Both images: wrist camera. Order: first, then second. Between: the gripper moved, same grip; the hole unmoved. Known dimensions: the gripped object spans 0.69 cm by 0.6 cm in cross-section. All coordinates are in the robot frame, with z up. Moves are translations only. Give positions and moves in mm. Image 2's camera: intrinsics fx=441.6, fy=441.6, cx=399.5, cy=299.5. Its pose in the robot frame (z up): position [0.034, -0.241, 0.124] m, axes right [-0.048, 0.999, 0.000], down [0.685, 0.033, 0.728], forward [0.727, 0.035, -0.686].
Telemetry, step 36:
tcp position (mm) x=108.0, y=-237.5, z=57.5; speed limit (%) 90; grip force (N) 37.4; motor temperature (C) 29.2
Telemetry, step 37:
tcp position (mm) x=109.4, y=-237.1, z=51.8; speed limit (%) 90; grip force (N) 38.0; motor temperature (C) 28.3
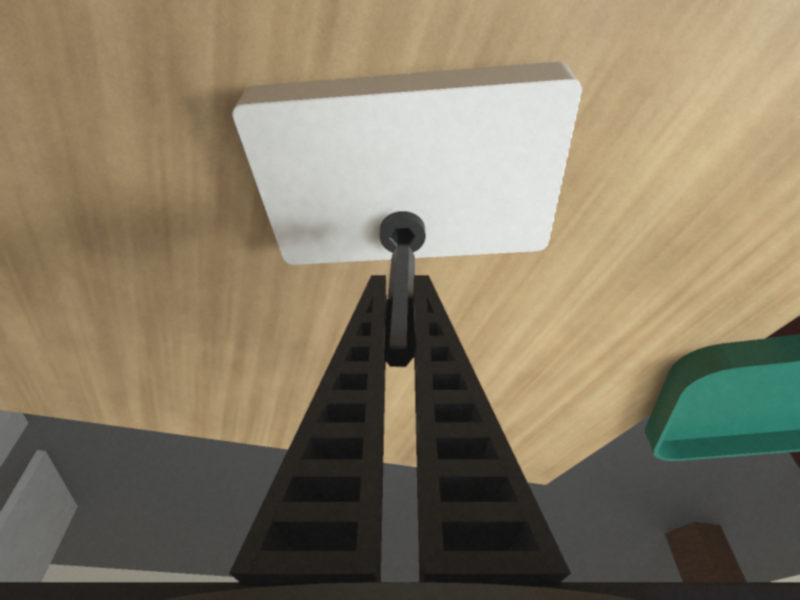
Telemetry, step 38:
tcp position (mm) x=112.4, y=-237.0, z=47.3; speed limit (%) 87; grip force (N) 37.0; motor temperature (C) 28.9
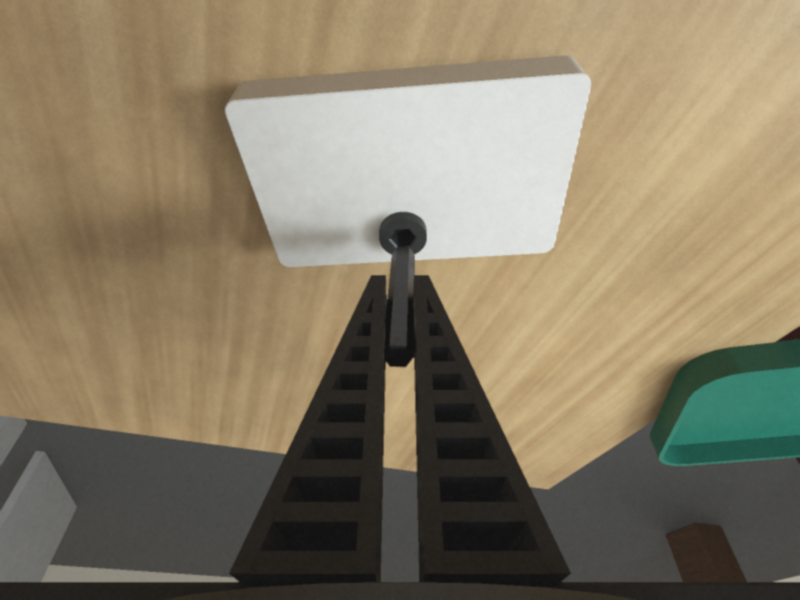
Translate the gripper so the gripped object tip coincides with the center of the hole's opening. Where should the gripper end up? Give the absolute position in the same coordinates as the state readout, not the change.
x=113.3, y=-237.0, z=38.7

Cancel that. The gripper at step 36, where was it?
x=108.0, y=-237.5, z=57.5

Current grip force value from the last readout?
37.0 N

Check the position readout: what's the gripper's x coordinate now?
112.4 mm
